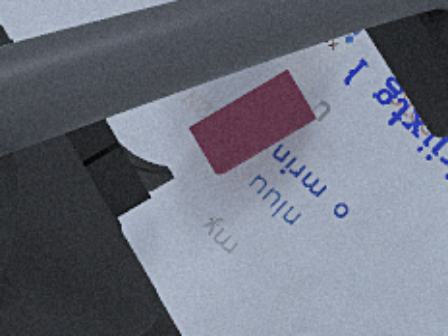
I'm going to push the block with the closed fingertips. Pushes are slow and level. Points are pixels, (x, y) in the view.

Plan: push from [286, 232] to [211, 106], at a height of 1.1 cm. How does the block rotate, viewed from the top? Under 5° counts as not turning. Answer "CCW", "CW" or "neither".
CW
